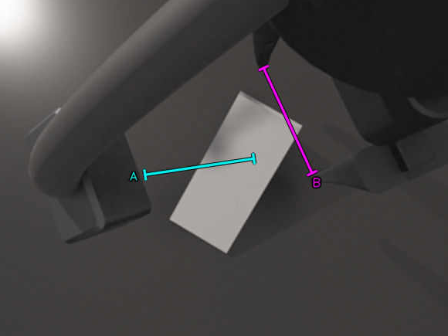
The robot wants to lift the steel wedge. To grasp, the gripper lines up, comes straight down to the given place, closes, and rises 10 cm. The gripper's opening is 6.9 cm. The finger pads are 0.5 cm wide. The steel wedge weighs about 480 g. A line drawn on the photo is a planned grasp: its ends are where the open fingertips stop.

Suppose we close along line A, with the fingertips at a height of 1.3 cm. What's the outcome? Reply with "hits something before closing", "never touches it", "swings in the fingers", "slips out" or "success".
hits something before closing
